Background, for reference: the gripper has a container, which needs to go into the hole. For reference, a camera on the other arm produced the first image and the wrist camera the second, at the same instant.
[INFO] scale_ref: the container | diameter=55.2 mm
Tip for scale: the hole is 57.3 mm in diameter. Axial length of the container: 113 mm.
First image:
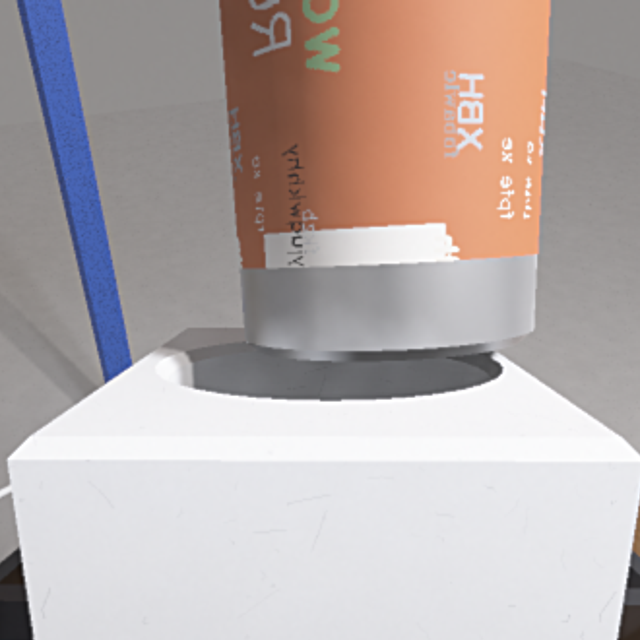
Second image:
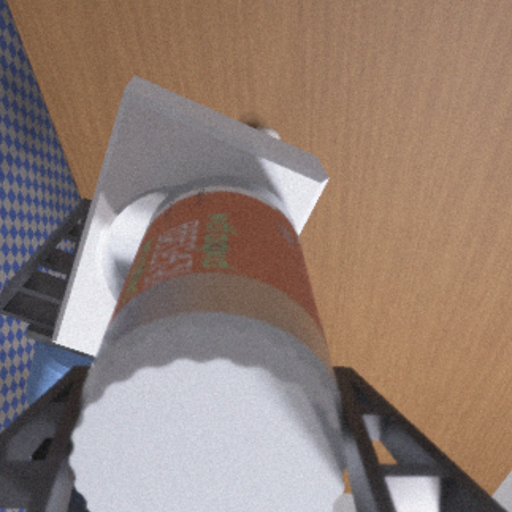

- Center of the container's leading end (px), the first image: [386, 340]
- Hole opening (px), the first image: [328, 361]
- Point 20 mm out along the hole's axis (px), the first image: [329, 245]
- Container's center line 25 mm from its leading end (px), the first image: [384, 205]
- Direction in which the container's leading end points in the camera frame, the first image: [0.05, 0.95, 0.30]
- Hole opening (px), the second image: [178, 269]
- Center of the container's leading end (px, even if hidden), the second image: [220, 253]
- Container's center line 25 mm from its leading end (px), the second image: [219, 282]
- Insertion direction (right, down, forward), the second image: [0.02, -0.59, 0.81]
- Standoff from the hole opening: 0.20 cm
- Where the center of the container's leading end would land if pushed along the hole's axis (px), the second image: [220, 251]
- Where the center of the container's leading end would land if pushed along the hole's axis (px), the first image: [385, 350]

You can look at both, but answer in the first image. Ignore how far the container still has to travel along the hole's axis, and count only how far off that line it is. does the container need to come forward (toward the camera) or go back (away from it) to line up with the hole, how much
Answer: forward, 13.1 mm

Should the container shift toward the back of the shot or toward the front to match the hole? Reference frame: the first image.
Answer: Toward the front

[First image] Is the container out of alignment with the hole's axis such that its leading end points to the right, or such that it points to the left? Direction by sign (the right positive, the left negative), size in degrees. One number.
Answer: 3

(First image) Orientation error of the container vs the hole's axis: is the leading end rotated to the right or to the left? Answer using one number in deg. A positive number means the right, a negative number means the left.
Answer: 3

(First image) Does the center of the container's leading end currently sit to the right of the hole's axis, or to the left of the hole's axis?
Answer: Right

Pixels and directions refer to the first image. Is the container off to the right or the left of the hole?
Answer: It's off to the right.

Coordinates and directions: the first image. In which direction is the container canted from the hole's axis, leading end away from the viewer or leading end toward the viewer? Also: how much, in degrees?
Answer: 1° toward

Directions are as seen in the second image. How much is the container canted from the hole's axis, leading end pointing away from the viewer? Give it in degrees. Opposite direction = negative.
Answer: 2

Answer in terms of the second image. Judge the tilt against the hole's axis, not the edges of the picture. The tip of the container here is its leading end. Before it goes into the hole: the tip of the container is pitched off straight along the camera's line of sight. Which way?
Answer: Away from the lens
